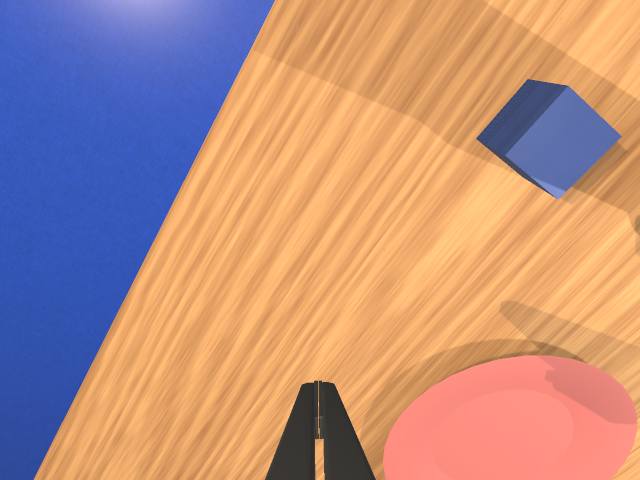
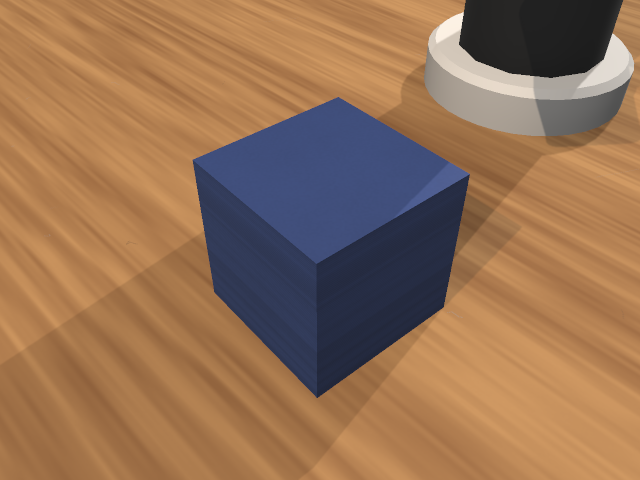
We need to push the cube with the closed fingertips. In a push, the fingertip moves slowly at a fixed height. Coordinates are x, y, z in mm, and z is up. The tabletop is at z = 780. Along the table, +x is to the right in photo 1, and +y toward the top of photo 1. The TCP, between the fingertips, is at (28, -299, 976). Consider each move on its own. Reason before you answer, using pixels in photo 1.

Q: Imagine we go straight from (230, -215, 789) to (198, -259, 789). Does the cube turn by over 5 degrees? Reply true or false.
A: Center of mass: (542, 137)
Path: (611, 85) to (550, 149)
Looking along the push, its line passes 20 mm left of the center of mass.
Pushing on the left turns it clockwise.
Answer: true

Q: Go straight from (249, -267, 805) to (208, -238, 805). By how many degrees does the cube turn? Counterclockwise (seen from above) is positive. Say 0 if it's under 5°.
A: Center of mass: (542, 137)
Path: (630, 166) to (584, 123)
Looking along the push, its line passes 23 mm right of the center of mass.
Pushing on the right turns it counterclockwise.
Answer: 23
